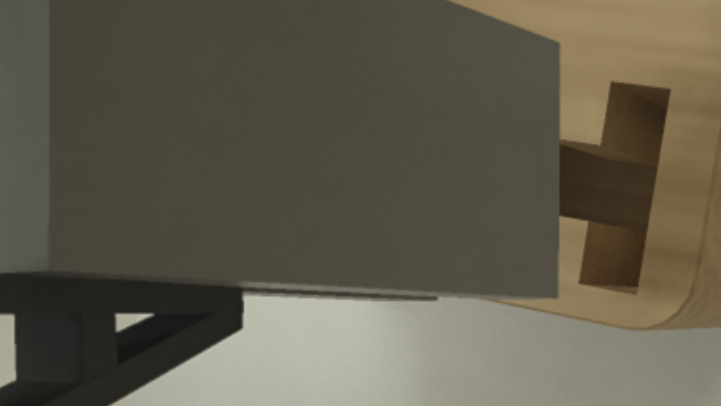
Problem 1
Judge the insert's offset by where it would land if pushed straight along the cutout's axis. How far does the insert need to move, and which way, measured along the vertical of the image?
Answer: 3.2 mm toward the top

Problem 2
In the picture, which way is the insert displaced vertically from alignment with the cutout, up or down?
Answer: Down

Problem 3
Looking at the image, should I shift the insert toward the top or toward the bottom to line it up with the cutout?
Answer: Shift it toward the top of the image.

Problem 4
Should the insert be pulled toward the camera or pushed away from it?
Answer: pushed

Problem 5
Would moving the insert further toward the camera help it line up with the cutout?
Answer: No

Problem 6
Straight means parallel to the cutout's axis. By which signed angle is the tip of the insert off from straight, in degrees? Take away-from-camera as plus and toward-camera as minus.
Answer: -14°

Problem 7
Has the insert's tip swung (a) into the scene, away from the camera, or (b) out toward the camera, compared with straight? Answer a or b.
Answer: b

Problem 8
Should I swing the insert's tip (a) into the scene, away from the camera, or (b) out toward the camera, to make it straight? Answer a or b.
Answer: a

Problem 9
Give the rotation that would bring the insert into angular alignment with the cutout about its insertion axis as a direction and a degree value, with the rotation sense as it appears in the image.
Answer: clockwise 11 deg

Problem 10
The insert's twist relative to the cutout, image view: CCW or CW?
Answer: CCW
